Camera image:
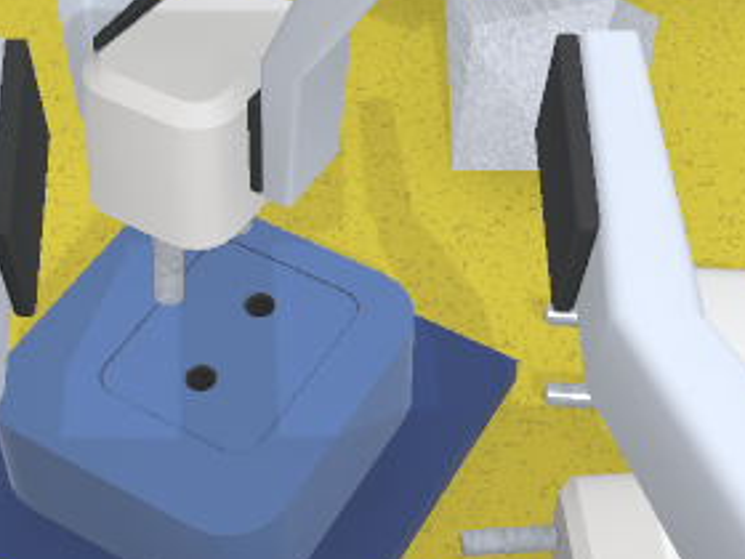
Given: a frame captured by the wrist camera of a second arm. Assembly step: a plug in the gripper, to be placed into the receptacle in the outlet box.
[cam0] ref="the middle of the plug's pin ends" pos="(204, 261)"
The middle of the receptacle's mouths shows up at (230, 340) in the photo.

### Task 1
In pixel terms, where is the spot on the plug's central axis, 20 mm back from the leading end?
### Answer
(203, 163)
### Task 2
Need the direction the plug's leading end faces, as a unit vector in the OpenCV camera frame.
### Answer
[-0.03, 0.77, 0.63]
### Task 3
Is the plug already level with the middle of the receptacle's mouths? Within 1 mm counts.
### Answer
no
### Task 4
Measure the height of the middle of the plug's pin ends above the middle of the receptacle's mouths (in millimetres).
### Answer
35.7
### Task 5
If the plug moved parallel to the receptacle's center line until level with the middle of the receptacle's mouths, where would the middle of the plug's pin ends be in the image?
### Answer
(217, 398)
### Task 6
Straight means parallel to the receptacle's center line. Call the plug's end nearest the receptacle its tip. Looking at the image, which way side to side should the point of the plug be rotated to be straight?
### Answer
Right
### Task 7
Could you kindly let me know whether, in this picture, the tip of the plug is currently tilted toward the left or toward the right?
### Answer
The tip is tilted toward the left.
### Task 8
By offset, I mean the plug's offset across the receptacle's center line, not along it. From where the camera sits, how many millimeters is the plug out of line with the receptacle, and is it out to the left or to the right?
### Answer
3.2 mm, to the left
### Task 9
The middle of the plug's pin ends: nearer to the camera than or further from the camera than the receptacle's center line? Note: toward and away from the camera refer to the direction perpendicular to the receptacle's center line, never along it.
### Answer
nearer
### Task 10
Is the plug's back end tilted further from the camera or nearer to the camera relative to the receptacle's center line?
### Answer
further
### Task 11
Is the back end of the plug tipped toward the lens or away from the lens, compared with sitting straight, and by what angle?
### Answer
Away from the lens, 5°
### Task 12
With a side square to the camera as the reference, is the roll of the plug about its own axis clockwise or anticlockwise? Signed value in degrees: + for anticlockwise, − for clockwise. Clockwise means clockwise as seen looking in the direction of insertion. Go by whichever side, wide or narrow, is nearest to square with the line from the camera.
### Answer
-34
